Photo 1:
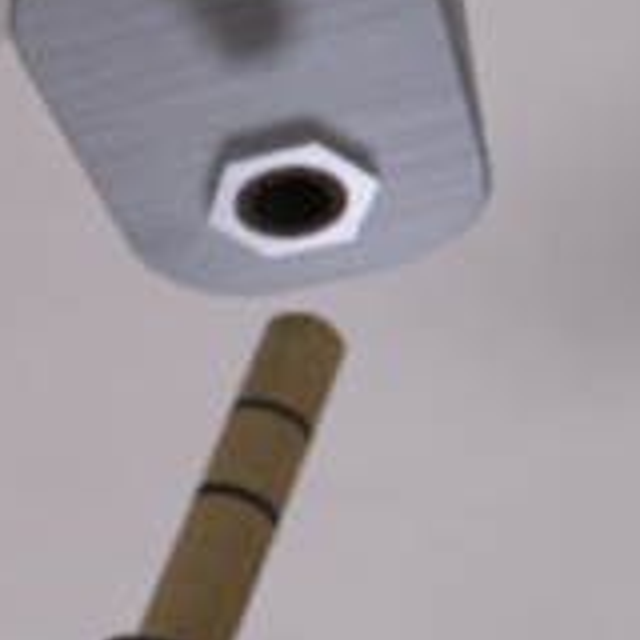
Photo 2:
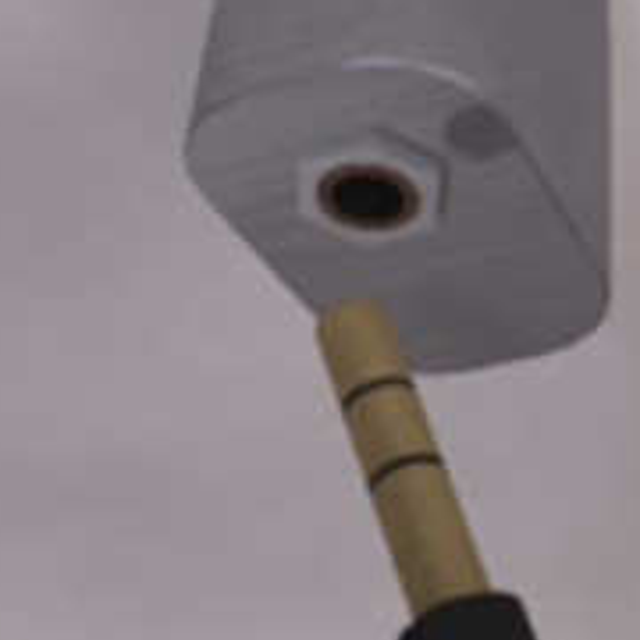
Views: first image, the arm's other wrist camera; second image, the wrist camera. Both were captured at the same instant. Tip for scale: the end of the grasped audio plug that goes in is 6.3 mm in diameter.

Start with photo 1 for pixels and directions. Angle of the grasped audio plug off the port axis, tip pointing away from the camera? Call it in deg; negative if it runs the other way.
4

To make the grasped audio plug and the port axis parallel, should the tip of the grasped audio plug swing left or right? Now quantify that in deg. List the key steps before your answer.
Tip at (309, 330)
20 mm back along its center line: (220, 550)
If it were straight, that would be at (327, 569)
The difference has a component of 104.5 px left
At about 14.63 px/mm, that's 104.5 / 14.63 = 7.1 mm
Its tail end leans asin(7.1 / 20) = 21° that way, so its tip points right
=> left, 21°
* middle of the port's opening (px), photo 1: (291, 203)
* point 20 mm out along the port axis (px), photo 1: (306, 416)
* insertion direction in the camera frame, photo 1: [0.01, -0.85, 0.52]
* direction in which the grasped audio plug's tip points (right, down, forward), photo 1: [0.37, -0.79, 0.48]
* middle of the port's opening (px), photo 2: (368, 198)
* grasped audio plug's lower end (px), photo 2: (348, 315)
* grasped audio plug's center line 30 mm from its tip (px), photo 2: (460, 626)
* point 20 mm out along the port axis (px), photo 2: (346, 388)
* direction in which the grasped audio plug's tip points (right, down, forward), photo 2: [-0.35, -0.80, 0.49]
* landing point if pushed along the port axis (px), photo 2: (361, 200)
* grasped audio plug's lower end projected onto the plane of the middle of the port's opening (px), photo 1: (299, 200)
